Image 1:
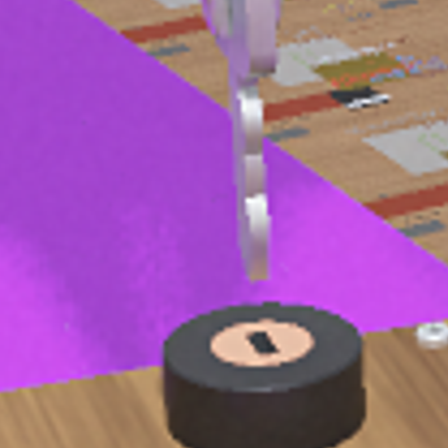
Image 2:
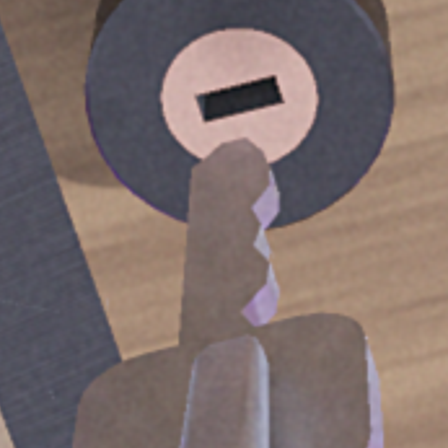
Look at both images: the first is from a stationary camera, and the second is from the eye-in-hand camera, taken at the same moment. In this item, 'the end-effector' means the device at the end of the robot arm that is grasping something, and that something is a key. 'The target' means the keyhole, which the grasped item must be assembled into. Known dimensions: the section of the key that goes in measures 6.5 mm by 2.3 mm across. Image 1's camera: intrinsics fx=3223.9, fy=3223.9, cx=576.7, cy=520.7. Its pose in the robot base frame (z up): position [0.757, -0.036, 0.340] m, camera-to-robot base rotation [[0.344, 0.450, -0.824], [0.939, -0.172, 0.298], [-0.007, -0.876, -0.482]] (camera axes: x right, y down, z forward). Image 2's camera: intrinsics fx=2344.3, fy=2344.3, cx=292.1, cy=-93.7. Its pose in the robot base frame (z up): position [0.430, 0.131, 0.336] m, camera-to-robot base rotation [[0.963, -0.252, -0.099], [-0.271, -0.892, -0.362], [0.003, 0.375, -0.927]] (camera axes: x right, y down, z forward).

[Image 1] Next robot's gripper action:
It's lined up and straight, so guide it straight in.
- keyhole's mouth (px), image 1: (262, 343)
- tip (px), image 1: (257, 277)
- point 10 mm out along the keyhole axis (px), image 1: (257, 270)
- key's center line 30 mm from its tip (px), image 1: (242, 45)
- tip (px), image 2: (237, 152)
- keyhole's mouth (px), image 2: (239, 98)
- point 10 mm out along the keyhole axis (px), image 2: (237, 157)
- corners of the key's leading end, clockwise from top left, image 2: (221, 143), (245, 136), (254, 162), (229, 168)
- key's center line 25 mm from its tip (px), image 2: (230, 329)
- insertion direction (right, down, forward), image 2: [0.00, -0.37, 0.93]
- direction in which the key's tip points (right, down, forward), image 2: [0.00, -0.38, 0.93]
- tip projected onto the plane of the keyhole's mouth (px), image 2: (239, 100)
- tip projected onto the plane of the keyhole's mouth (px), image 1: (261, 343)
